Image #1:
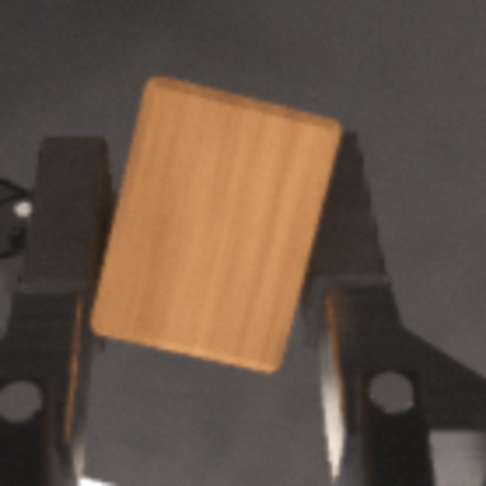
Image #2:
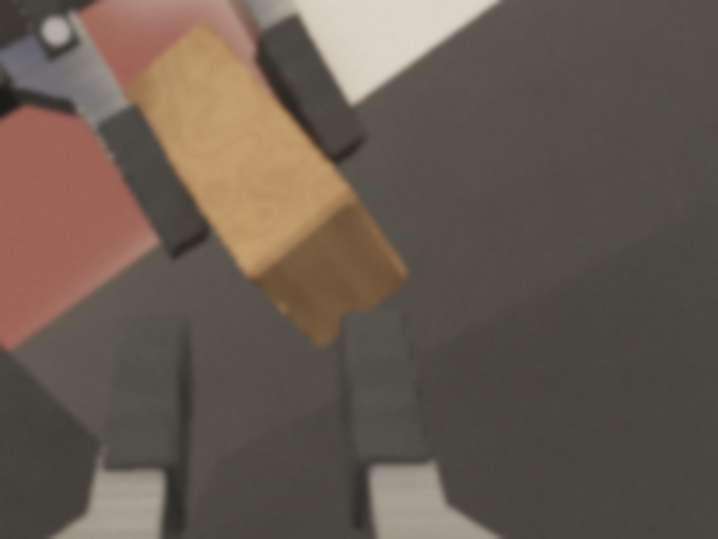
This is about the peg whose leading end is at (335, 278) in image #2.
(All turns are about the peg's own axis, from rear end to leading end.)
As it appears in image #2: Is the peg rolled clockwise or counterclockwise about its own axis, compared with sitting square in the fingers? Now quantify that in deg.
Counterclockwise, 15°
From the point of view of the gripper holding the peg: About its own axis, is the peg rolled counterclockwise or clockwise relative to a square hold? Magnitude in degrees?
Clockwise, 15°
